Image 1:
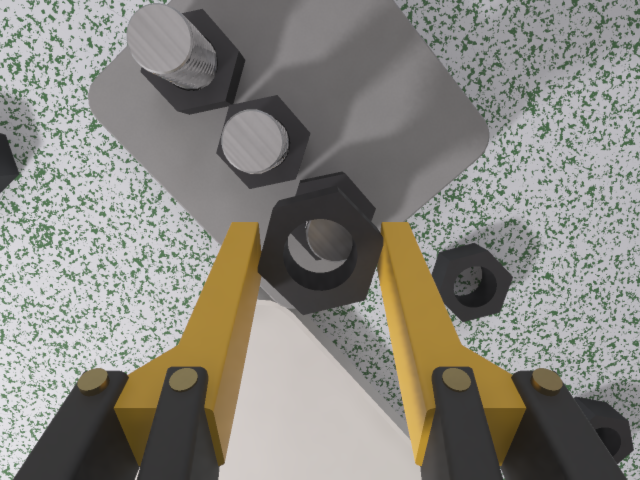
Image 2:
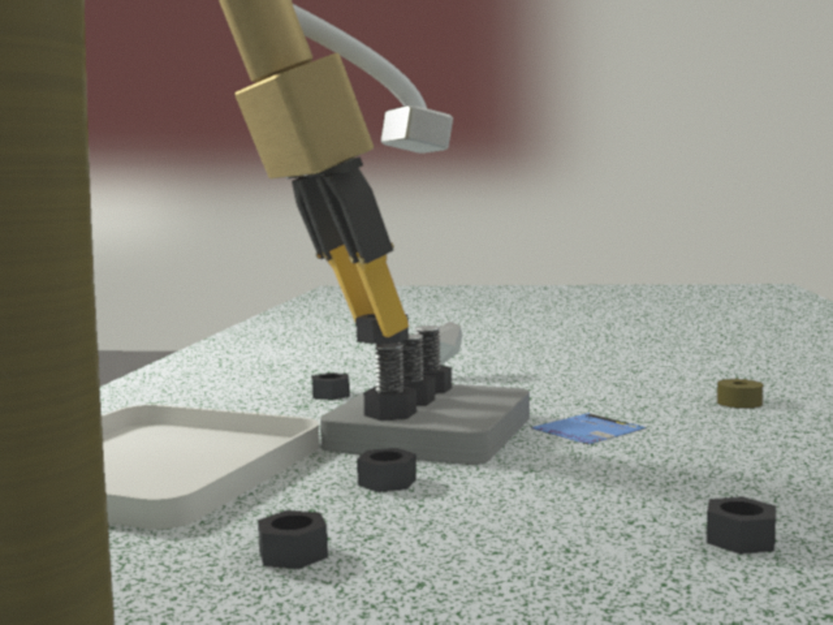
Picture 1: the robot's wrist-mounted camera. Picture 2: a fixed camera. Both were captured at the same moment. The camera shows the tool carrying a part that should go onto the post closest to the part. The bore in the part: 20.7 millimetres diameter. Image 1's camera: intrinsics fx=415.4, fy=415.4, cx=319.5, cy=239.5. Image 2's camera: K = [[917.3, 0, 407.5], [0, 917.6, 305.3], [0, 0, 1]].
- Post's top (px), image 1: [335, 234]
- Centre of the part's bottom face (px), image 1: [320, 241]
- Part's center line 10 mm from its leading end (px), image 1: [320, 249]
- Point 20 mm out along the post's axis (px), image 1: [340, 248]
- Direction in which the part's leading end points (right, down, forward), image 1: [0.00, -0.23, 0.97]
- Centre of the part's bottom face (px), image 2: [383, 340]
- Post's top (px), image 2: [388, 345]
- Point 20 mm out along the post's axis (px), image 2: [388, 316]
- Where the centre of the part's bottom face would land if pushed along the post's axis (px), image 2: [383, 344]
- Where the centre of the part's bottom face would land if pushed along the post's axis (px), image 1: [319, 239]
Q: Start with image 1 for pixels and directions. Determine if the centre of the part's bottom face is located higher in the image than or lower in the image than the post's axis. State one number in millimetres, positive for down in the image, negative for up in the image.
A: 1.8
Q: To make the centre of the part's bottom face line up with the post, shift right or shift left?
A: Right
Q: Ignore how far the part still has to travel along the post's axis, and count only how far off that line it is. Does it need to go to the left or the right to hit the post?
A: right
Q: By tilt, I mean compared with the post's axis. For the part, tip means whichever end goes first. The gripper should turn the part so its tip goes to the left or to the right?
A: So the tip goes to the left.
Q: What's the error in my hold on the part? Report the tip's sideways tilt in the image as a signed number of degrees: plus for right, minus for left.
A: 1.7°
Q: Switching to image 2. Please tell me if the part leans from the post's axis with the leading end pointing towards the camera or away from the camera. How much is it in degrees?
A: 1.2 degrees towards
